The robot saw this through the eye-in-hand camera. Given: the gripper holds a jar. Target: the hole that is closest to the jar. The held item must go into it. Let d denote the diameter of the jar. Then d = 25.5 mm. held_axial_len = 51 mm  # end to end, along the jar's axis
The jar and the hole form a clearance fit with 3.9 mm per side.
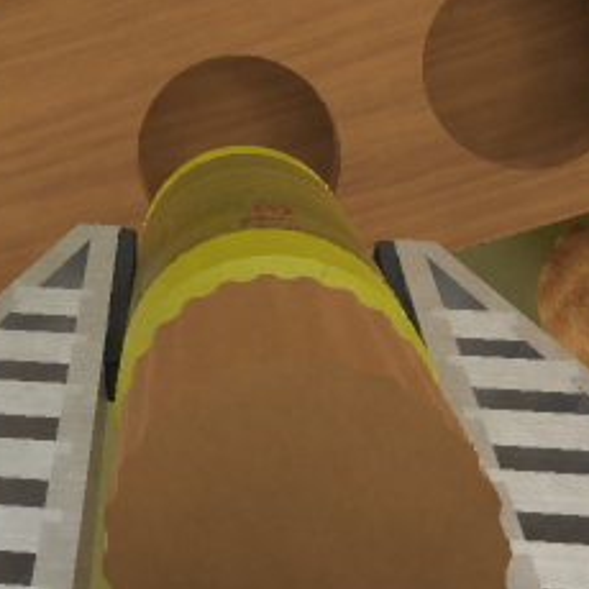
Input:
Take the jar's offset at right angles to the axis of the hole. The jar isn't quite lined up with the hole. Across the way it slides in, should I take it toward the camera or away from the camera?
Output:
toward
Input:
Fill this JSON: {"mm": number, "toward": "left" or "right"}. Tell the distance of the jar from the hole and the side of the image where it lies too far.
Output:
{"mm": 1.9, "toward": "left"}
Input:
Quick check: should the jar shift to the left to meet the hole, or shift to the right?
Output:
It should shift to the right.
